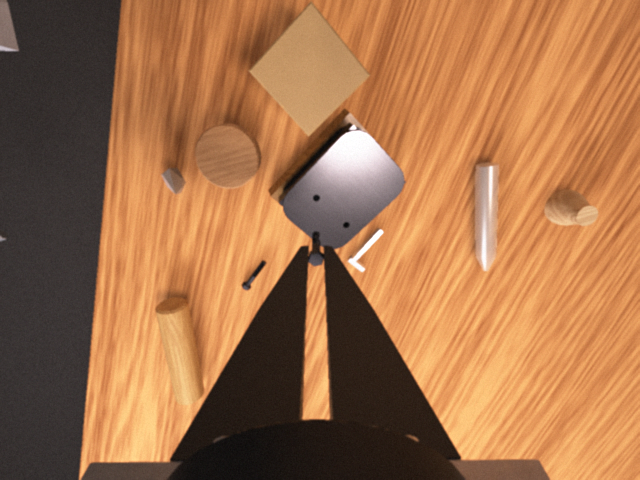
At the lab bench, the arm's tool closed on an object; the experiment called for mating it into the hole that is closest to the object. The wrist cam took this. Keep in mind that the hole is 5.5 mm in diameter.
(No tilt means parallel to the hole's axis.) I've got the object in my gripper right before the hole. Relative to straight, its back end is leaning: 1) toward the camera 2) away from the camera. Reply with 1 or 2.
1
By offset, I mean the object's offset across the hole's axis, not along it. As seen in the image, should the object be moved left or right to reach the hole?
Right
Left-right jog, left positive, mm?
-7.0 mm
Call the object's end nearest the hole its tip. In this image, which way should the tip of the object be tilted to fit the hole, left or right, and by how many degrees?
Left, 6 degrees
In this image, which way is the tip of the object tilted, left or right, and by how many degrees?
Right, 6 degrees
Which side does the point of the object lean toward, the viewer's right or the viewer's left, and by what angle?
The viewer's right, 6°
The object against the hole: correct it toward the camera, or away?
toward the camera
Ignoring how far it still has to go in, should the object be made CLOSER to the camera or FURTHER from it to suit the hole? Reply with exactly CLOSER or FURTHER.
CLOSER
